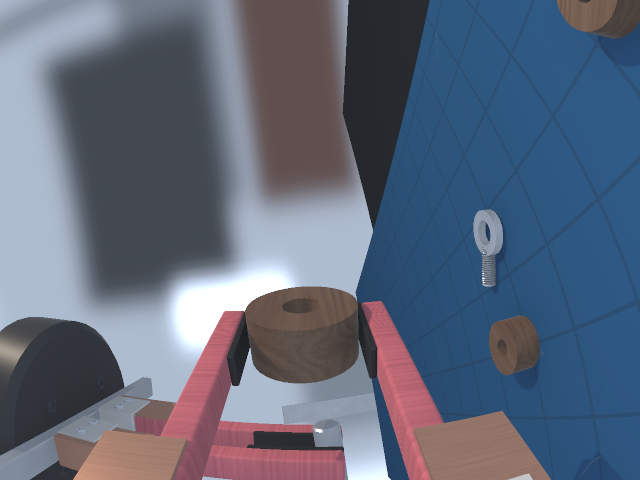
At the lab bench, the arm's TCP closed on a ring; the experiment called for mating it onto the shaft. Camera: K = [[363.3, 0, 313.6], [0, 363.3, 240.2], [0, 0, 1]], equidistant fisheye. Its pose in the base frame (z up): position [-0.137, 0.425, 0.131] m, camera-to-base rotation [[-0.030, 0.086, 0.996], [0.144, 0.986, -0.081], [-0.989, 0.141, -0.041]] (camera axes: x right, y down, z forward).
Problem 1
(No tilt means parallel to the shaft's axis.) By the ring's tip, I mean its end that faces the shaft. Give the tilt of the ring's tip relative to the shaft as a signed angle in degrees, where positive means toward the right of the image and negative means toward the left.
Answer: -3.6°
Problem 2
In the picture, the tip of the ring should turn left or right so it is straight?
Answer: right
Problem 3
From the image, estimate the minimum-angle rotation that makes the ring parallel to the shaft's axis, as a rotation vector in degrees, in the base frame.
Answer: [-4, 0, 17]
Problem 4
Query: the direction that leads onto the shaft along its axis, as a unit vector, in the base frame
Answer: [0.00, 1.00, 0.00]
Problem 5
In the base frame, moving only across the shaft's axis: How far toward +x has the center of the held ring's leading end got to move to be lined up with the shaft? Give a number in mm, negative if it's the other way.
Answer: -2.5
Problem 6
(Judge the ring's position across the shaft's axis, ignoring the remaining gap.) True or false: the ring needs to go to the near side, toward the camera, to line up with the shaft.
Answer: True
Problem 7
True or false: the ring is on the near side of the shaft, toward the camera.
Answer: False
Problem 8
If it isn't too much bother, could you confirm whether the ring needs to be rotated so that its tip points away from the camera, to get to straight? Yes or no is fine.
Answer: No
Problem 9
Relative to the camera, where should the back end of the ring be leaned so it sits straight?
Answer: Away from the camera
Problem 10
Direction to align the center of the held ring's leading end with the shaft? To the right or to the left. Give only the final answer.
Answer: right
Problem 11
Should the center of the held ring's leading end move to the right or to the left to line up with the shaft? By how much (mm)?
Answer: 3.0 mm right
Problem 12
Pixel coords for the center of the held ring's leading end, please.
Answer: (305, 353)
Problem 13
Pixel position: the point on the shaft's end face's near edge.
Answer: (326, 429)
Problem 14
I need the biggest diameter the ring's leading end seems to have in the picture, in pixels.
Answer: 107
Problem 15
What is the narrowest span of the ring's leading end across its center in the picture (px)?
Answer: 53
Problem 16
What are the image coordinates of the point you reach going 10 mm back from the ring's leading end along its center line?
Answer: (303, 326)
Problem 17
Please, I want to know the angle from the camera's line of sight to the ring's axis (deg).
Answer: 59.9
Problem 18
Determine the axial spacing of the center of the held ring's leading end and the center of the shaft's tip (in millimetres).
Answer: 25.1
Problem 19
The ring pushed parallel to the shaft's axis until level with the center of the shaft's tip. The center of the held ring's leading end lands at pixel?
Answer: (316, 422)
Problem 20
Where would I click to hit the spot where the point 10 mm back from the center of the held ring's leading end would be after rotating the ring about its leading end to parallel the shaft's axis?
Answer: (300, 324)
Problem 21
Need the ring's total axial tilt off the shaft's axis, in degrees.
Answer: 17.6
